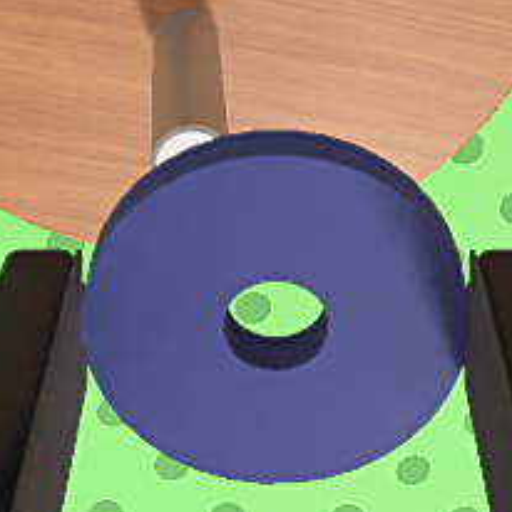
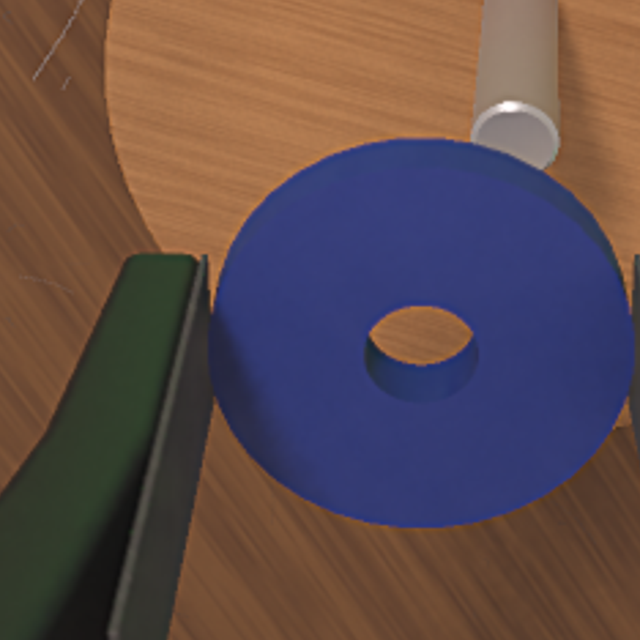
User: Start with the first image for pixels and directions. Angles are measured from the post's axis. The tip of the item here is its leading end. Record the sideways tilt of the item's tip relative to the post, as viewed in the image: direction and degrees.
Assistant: Right, 5°
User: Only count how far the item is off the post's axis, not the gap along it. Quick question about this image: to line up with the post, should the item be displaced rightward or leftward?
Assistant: It should be displaced leftward.
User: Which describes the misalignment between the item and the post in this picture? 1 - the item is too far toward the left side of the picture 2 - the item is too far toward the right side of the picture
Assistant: 2
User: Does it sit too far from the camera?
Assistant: No.
